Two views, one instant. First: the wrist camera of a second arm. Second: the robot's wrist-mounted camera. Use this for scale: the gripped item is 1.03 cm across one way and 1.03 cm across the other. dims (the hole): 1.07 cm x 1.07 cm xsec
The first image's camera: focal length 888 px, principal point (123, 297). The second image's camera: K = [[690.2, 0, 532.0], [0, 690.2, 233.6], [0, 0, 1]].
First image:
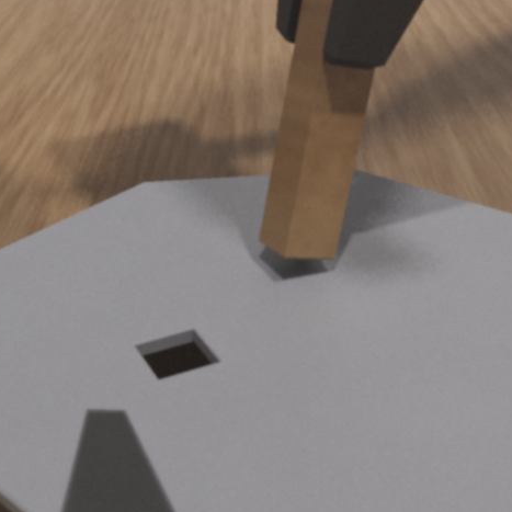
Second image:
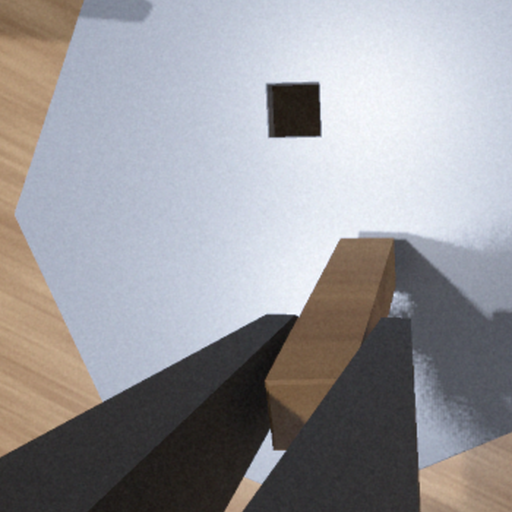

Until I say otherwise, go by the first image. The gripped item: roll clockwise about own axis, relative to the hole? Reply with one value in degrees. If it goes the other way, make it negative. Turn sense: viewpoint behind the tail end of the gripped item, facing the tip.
2

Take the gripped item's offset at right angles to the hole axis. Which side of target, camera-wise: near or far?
Far.

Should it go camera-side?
Yes.

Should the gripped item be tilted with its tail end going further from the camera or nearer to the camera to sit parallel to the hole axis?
nearer
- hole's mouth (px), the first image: (176, 352)
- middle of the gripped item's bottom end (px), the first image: (295, 251)
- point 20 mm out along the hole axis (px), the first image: (170, 244)
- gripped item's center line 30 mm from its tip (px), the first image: (328, 86)
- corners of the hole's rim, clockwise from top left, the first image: (134, 344), (193, 328), (220, 361), (158, 379)
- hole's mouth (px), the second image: (293, 110)
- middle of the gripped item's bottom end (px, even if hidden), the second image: (368, 261)
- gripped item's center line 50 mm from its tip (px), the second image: (316, 400)
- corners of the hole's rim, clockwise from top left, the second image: (266, 83), (318, 82), (320, 136), (268, 137)
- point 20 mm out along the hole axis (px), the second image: (248, 97)
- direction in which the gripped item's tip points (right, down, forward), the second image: [-0.09, -0.33, 0.94]
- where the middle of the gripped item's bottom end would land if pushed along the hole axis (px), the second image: (373, 259)
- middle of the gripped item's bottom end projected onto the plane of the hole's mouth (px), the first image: (295, 267)
